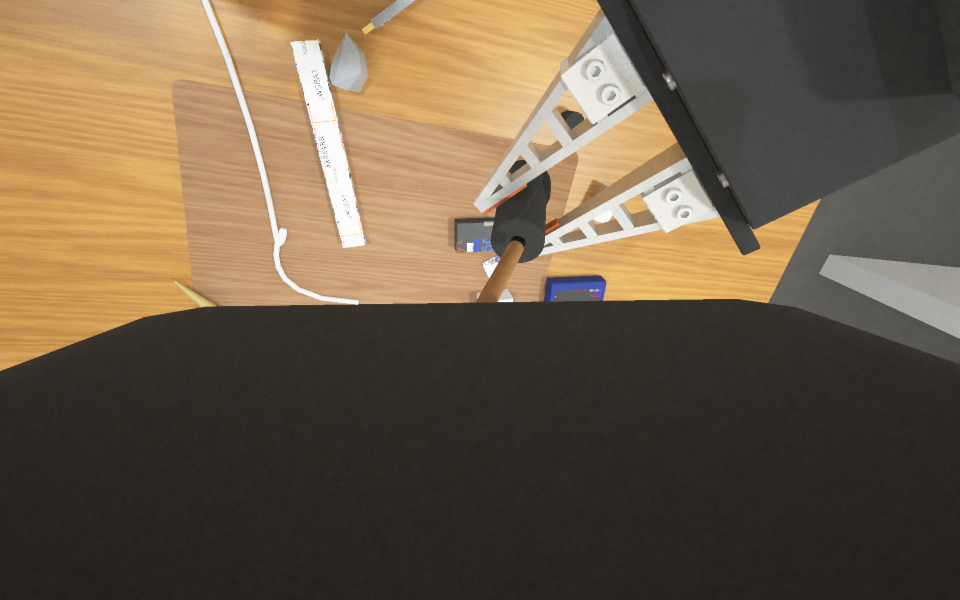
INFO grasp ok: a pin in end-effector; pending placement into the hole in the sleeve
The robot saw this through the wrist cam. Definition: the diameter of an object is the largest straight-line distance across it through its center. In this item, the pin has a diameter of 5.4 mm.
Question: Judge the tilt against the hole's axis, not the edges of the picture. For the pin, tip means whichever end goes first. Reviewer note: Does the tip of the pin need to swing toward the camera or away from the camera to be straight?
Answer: The tip needs to swing 7° toward the camera.
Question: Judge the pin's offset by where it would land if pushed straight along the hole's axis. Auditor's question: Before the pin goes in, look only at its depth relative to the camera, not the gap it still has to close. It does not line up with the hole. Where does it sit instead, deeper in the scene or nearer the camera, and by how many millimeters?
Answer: Nearer the camera, 2 mm
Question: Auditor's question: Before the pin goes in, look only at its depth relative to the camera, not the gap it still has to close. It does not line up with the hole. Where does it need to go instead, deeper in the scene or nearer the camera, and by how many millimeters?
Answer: Deeper in the scene, 2 mm
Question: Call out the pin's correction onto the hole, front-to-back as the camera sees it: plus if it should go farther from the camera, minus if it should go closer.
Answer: +2 mm
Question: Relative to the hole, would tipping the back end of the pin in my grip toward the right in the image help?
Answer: Yes
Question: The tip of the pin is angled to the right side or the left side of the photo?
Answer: It is angled to the right side.
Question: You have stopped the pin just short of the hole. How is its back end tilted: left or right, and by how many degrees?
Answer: Left, 11°
